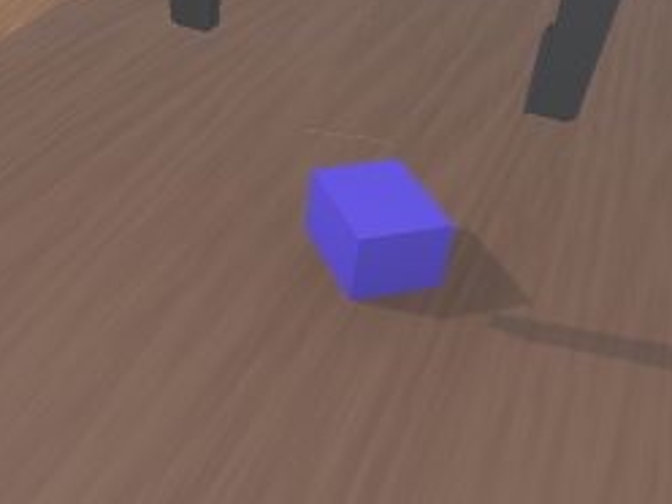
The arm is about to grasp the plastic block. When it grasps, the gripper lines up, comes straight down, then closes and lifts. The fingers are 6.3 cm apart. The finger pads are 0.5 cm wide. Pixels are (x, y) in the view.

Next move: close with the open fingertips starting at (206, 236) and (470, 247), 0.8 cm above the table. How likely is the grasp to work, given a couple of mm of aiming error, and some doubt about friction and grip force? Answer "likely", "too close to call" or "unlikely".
likely
